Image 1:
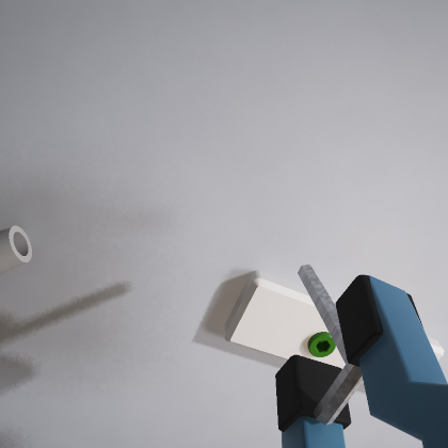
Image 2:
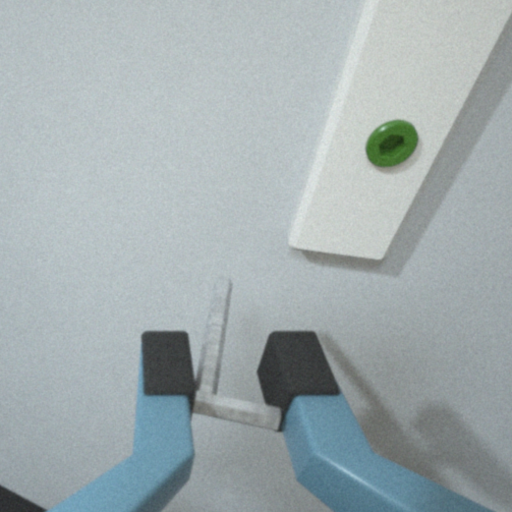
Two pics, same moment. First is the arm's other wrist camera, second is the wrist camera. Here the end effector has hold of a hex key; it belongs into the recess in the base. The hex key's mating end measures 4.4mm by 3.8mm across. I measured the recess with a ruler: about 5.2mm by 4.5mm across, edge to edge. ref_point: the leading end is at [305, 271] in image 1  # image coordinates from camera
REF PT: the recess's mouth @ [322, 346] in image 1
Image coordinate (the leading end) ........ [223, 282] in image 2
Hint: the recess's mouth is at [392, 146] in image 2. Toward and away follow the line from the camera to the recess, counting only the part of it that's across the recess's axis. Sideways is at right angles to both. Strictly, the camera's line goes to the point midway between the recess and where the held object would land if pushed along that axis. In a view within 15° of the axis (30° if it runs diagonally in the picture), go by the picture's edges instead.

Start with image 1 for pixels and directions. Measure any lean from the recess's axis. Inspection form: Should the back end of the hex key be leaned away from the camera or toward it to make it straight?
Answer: The back end should be leaned 1.6° toward the camera.
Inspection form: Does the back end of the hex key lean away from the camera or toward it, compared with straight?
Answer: The back end leans 1.6° away from the camera.
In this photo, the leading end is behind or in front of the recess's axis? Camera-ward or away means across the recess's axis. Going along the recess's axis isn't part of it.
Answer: in front
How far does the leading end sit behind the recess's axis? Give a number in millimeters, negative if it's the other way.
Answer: -40.7
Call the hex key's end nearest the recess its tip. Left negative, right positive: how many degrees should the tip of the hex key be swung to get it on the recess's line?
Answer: 2.7°
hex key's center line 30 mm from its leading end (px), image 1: [344, 340]
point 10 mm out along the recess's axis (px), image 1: [329, 365]
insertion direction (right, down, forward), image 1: [-0.08, -0.54, 0.84]
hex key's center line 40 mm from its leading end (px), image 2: [201, 412]
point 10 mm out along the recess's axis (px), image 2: [400, 167]
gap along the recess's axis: 19.9 mm
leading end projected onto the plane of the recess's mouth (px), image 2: [230, 236]
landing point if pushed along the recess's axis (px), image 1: [291, 241]
